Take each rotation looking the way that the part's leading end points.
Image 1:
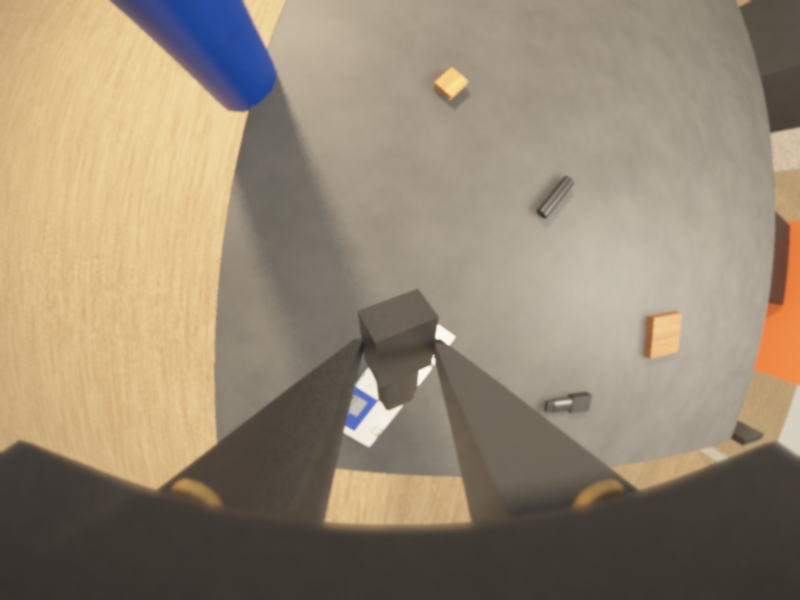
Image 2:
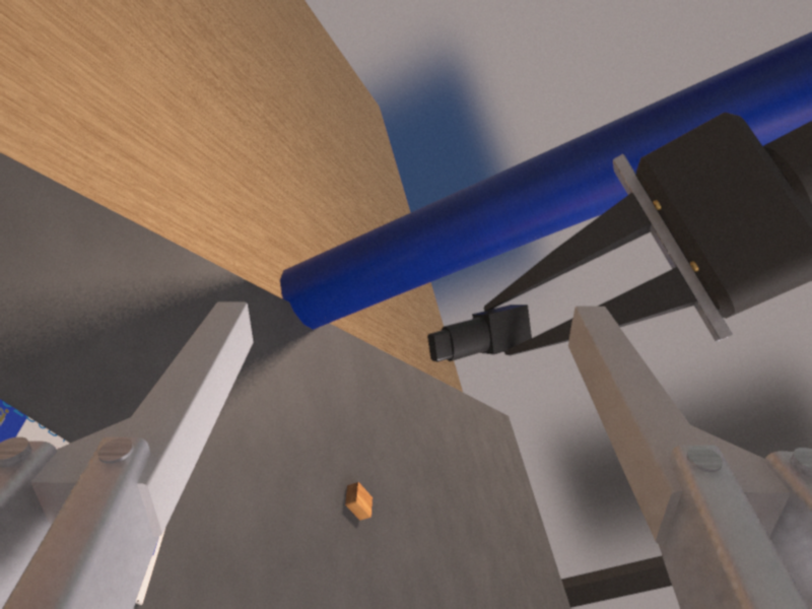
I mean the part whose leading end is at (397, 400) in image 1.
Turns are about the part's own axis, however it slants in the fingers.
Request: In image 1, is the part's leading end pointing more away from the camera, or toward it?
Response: Away

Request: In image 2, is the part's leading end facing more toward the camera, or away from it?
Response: Toward

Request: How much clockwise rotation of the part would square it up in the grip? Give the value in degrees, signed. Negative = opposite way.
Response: 27

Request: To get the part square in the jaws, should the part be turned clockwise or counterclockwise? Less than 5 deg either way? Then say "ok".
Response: Clockwise
